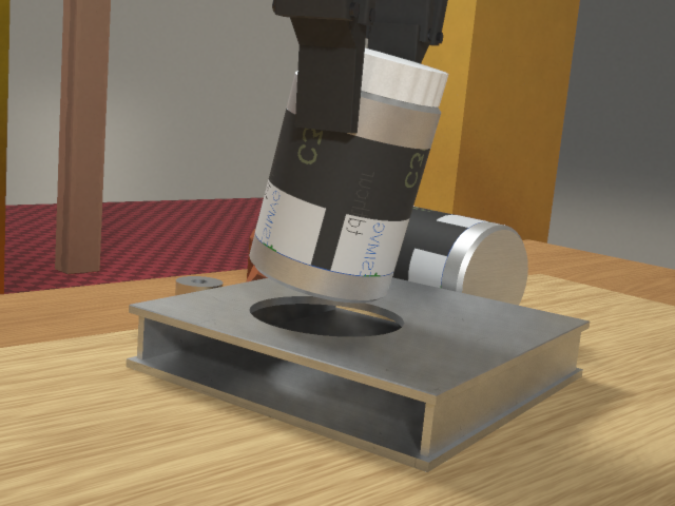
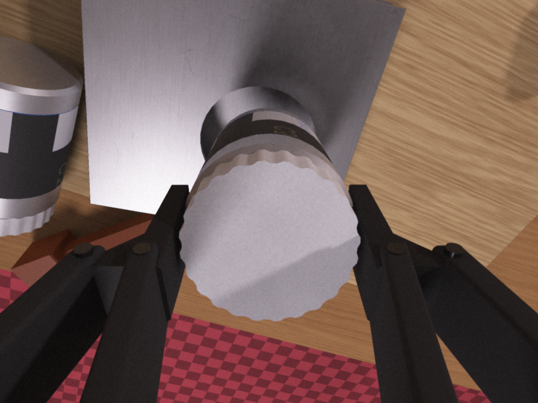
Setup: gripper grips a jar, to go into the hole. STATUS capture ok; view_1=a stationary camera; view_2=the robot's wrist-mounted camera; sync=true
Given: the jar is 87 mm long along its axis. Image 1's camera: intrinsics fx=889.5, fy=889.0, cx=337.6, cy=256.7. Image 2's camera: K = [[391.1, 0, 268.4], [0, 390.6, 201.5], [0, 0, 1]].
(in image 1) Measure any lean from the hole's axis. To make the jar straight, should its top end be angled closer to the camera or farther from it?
It should be angled farther from the camera.
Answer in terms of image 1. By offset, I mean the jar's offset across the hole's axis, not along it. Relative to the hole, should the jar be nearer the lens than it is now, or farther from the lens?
Farther
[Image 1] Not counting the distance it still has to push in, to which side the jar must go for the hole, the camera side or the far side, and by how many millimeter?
To the far side, 3.1 mm.
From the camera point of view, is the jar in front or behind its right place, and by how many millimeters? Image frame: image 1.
In front, 3.1 mm
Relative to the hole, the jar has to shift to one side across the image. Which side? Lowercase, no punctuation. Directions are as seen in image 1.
right
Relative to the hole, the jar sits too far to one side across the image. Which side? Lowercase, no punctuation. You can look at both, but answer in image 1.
left
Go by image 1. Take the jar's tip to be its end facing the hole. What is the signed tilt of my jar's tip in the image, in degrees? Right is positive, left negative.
-9.9°
